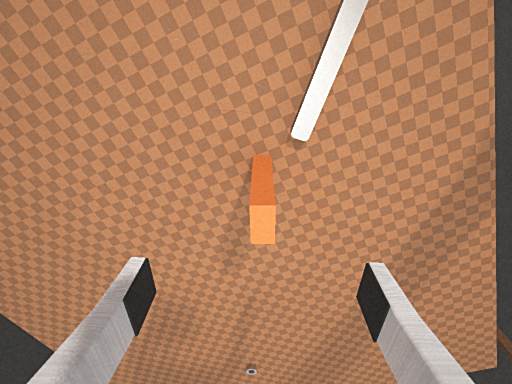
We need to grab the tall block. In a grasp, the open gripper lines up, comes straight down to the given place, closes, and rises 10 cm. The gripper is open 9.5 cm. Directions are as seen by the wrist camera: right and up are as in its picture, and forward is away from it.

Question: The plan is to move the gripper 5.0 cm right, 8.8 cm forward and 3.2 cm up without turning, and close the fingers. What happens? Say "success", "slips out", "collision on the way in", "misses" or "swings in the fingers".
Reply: collision on the way in
